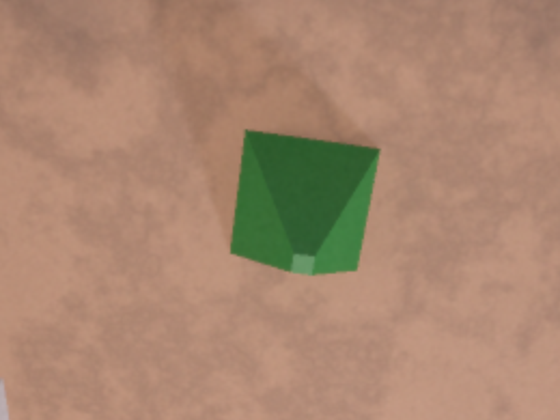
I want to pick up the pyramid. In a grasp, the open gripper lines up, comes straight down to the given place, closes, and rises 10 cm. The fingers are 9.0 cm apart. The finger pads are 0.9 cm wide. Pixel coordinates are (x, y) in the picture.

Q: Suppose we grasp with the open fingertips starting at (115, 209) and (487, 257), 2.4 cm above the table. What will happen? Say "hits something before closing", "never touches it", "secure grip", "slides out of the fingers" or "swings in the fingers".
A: secure grip
